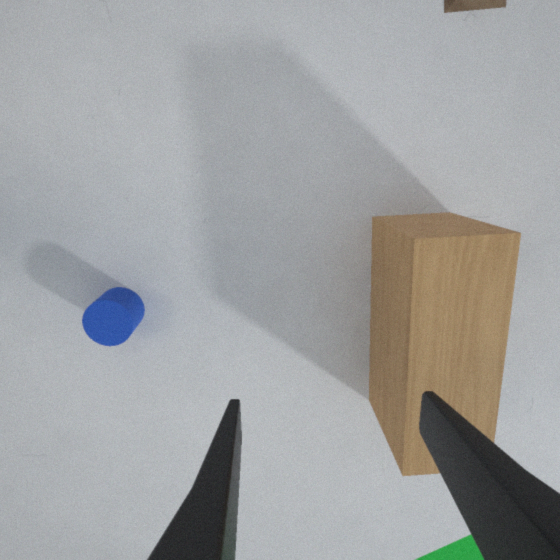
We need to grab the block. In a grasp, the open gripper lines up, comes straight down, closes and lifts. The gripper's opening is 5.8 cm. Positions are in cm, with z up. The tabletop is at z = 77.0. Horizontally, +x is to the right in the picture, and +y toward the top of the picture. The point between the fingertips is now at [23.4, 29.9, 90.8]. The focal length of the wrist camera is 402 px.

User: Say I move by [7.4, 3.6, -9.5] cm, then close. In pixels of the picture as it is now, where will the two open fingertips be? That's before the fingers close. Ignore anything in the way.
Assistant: [388, 243] and [496, 240]

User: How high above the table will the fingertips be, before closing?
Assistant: 4.3 cm

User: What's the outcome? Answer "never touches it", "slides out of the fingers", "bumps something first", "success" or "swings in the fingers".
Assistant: success

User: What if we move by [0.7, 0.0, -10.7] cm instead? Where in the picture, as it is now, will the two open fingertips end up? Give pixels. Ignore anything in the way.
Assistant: [262, 302] and [362, 299]

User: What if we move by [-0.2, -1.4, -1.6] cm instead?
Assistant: [237, 424] and [394, 418]

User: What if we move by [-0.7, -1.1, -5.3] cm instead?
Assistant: [231, 367] and [358, 362]

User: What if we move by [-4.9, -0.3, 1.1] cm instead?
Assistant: [71, 454] and [270, 445]

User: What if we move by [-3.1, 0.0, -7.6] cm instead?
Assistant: [186, 325] and [303, 321]

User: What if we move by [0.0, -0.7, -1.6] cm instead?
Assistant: [243, 406] and [401, 400]
